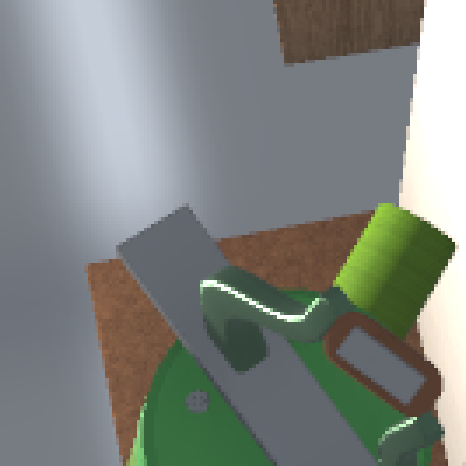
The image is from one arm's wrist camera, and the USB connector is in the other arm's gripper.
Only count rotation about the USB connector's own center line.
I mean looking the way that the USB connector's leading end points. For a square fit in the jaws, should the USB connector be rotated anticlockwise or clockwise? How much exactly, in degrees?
17 deg anticlockwise
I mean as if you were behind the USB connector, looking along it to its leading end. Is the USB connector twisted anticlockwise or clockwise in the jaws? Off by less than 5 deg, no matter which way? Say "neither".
Clockwise
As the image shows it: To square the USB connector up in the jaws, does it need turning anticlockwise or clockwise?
Clockwise
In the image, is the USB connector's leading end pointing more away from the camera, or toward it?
Toward
